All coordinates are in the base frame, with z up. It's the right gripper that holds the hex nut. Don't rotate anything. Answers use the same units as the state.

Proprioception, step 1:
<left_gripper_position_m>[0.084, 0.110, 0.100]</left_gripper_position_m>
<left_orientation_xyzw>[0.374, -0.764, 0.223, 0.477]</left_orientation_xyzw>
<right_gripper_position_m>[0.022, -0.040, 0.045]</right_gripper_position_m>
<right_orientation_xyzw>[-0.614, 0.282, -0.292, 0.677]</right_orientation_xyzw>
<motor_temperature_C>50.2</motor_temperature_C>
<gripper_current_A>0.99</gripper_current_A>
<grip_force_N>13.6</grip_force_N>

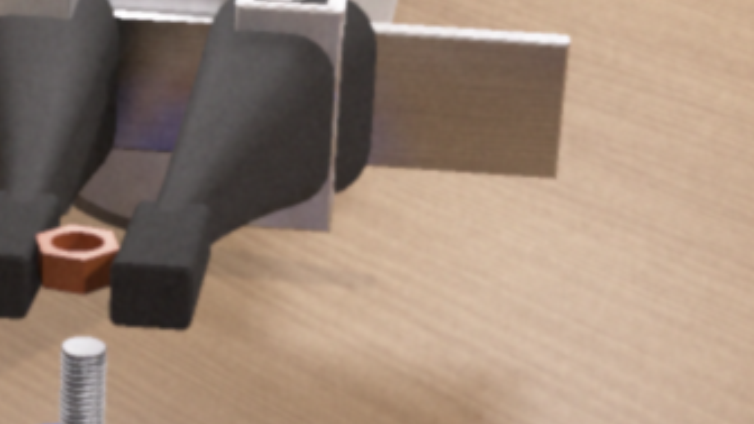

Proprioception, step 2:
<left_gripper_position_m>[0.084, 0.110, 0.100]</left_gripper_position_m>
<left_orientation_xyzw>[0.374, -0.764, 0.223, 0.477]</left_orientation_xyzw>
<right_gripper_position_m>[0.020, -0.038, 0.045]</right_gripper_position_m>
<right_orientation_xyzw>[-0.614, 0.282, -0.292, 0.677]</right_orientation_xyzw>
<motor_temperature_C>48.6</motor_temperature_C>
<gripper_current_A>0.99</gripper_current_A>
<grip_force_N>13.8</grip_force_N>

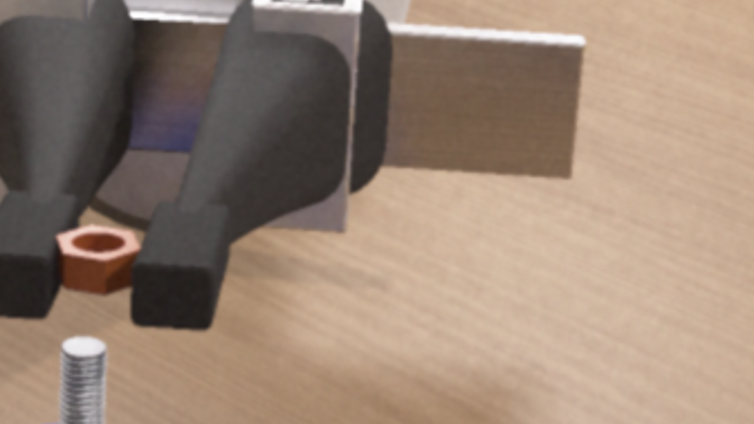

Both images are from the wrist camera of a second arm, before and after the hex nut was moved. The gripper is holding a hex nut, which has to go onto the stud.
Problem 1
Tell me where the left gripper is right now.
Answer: [0.084, 0.110, 0.100]

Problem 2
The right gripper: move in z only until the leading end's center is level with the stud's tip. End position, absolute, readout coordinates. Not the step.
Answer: [0.020, -0.038, 0.035]
